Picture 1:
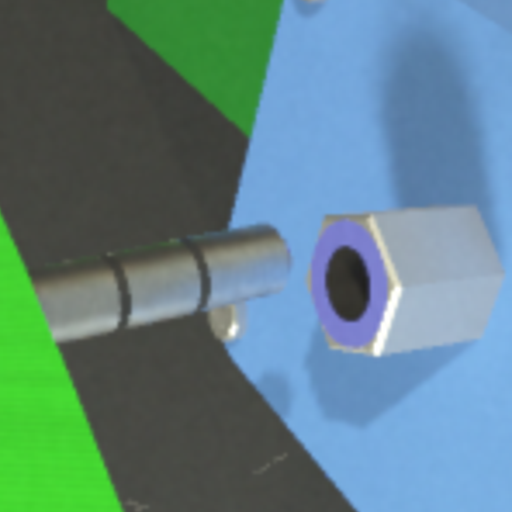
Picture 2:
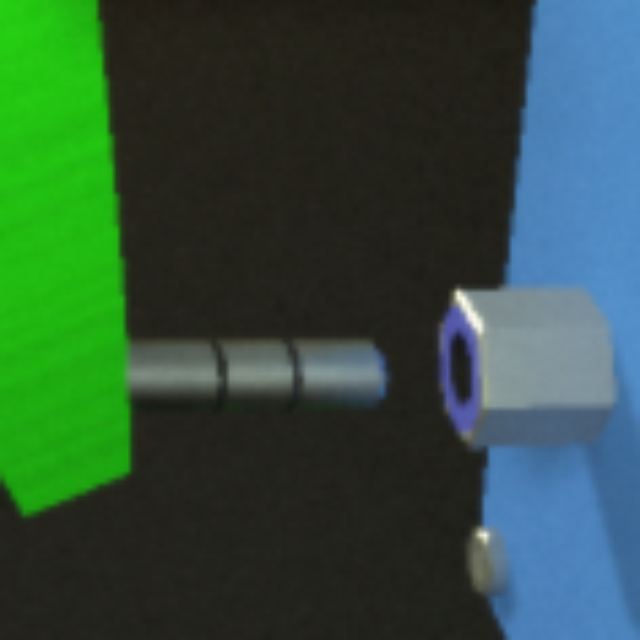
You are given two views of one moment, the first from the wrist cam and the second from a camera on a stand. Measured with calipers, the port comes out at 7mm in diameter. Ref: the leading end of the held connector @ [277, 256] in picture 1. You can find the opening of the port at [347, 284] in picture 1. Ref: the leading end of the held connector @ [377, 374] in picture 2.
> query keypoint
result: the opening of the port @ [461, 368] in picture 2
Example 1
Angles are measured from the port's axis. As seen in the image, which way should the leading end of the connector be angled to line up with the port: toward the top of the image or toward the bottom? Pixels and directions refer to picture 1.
bottom
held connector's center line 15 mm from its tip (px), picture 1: [128, 288]
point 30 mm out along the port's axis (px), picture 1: [43, 317]
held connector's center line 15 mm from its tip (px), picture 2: [230, 376]
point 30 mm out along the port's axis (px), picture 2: [156, 378]
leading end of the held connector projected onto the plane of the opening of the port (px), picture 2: [451, 372]
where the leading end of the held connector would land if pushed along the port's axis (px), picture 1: [344, 249]
